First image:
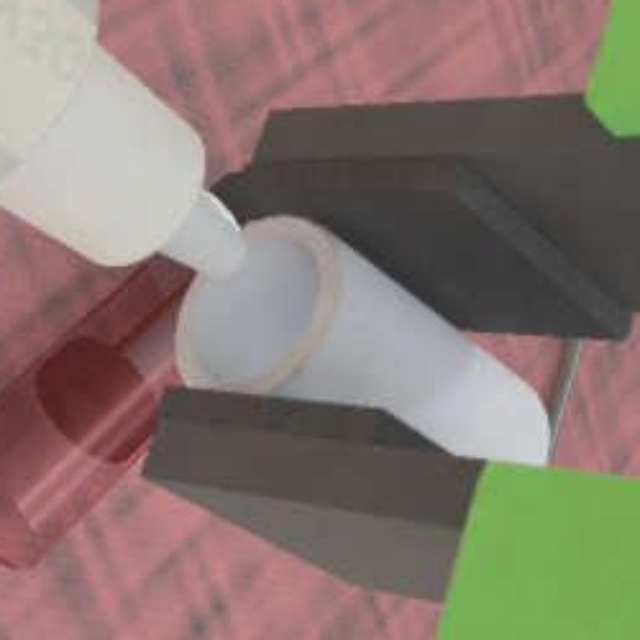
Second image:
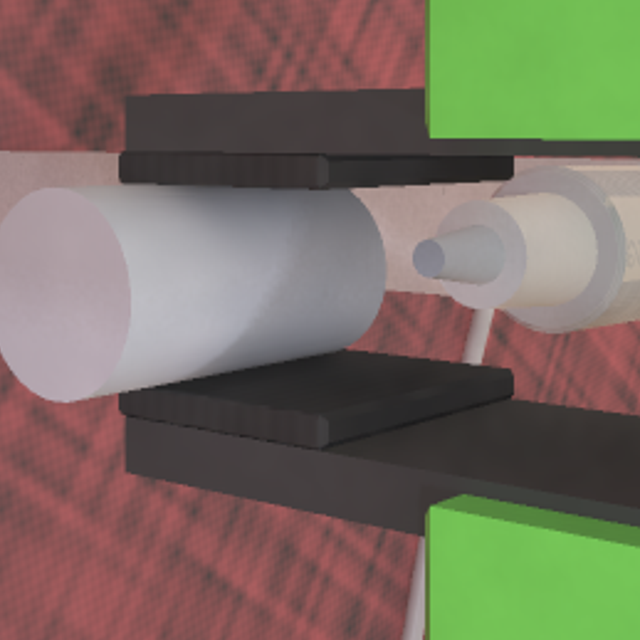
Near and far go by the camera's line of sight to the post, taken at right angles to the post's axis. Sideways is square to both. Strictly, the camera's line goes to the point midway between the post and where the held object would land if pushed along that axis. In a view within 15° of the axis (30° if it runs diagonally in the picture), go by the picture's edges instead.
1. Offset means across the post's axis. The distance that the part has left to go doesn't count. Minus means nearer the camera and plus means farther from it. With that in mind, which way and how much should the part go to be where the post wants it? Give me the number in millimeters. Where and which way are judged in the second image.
-5.1 mm
